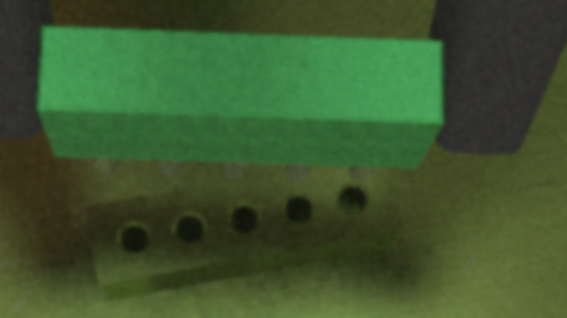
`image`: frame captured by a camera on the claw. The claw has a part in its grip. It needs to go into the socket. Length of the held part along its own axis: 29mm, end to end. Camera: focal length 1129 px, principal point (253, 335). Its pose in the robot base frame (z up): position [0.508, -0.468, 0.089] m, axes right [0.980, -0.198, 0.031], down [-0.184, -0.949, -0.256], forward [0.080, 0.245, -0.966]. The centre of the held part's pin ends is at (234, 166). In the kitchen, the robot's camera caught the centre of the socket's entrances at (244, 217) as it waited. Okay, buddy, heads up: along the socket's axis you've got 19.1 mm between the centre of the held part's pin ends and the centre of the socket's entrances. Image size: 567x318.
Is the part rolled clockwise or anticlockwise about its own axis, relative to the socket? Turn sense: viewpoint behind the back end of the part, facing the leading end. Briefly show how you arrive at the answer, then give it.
Across its leading end, its midline runs from (96, 162) to (372, 171)
Matched to the socket, that would run from (98, 191) to (368, 143)
So it's rolled about 12° clockwise
Answer: clockwise
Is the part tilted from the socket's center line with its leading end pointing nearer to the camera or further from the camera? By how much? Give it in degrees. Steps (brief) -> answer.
If it were straight, the part would be seen about 23° from end-on
It's seen about 19° from end-on
Its back end leans 23 - 19 = 4° nearer to the camera, so its leading end points further from the camera
Answer: further, 4°
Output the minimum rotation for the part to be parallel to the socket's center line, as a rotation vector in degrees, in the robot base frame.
[-5, 0, 0]
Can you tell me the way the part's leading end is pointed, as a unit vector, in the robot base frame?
[0.00, 0.08, -1.00]
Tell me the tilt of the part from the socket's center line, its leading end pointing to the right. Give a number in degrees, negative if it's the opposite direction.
-1
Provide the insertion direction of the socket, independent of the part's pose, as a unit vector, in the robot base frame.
[0.00, 0.00, -1.00]
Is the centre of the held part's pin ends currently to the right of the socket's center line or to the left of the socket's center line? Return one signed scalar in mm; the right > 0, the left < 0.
-1.7
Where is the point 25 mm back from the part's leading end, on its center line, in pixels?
(241, 89)
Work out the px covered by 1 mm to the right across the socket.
7.0
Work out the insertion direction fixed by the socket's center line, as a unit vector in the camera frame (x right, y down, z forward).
[-0.03, 0.26, 0.97]
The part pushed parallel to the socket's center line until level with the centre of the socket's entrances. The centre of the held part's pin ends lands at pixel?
(232, 220)
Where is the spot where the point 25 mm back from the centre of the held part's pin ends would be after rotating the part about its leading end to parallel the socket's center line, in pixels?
(238, 72)
